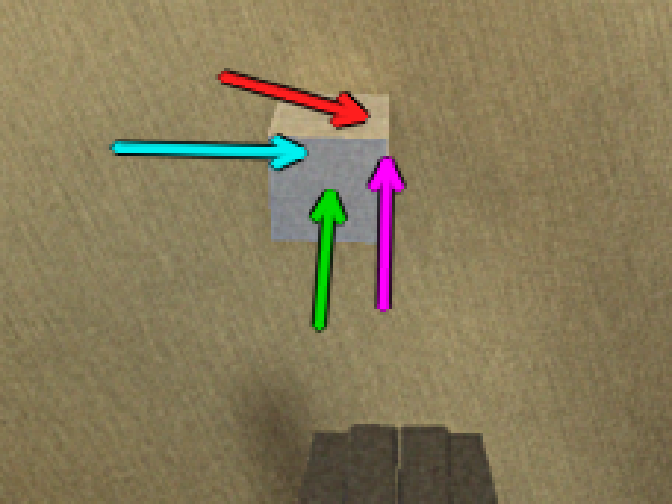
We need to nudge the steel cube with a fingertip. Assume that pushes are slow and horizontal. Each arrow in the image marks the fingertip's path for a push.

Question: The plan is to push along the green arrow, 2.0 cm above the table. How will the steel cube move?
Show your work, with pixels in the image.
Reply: The push goes from (319, 325) to (330, 194).
In the image, it goes mostly up.
The center of mass is at (332, 165). Projected to the push's height, it's at (330, 174).
The push's line passes through the center of mass.
Pushing up, through the center of mass, slides it with almost no turn.
Answer: It slides along with almost no turn.
